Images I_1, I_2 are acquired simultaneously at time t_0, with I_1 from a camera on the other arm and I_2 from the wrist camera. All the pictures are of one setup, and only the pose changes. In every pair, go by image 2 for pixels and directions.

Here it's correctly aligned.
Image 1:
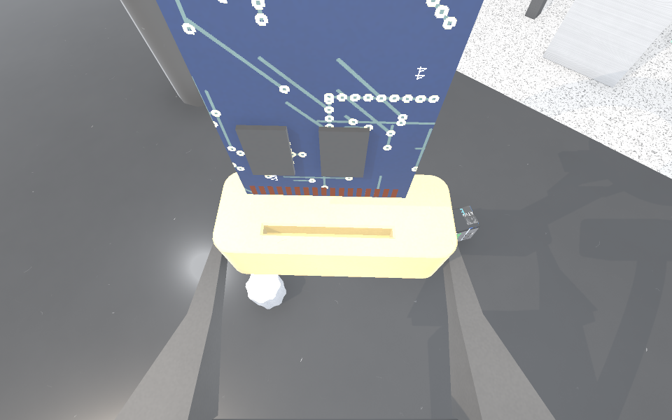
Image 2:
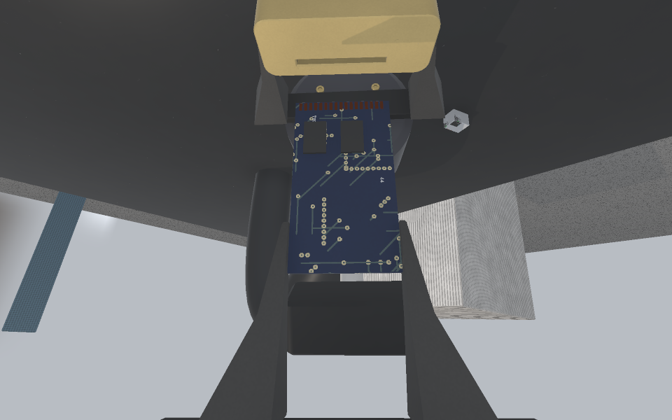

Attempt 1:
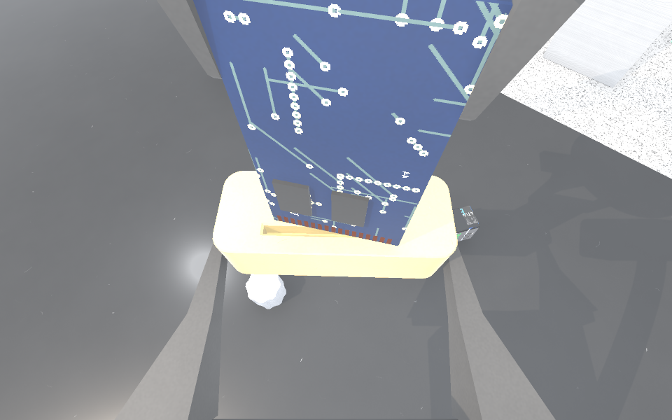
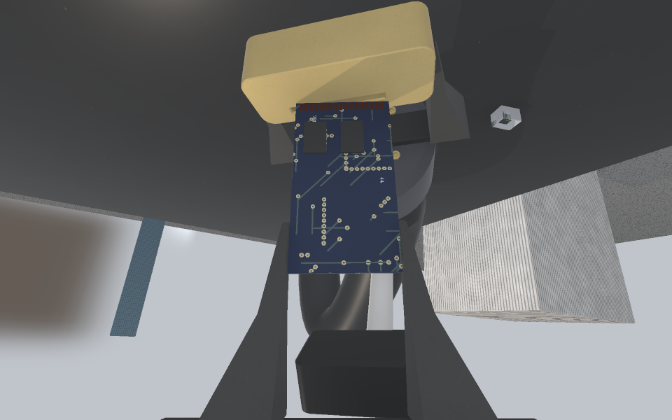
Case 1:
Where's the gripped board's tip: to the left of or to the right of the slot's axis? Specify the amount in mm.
Right, 2.2 mm

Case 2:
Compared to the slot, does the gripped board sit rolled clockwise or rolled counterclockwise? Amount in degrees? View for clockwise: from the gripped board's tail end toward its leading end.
Clockwise, 11°

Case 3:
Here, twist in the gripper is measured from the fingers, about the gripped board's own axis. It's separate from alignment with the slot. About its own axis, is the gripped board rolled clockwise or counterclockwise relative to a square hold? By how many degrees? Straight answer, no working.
0°

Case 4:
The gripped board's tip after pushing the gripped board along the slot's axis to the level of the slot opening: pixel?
(342, 102)

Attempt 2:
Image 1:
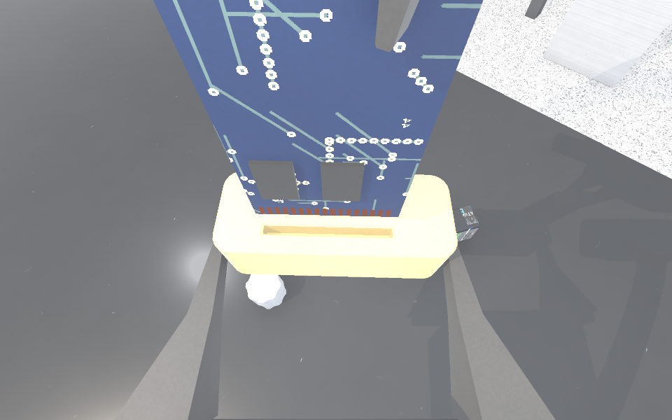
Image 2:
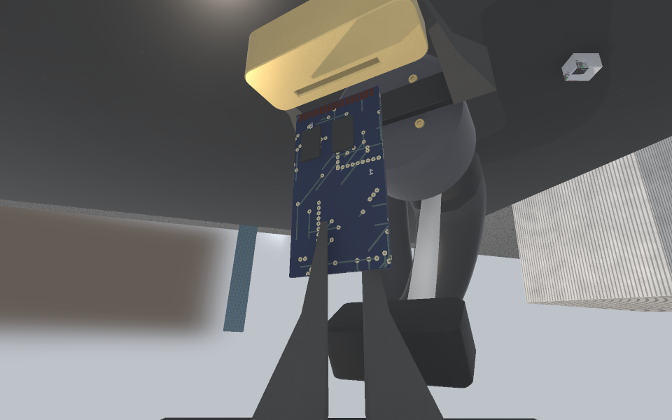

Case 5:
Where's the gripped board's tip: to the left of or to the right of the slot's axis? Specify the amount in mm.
Right, 0.1 mm

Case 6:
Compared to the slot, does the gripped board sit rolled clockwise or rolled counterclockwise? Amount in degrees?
0°

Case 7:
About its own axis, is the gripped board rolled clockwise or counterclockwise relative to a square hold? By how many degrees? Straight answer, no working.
Counterclockwise, 27°

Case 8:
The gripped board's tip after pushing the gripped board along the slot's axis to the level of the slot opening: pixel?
(335, 78)
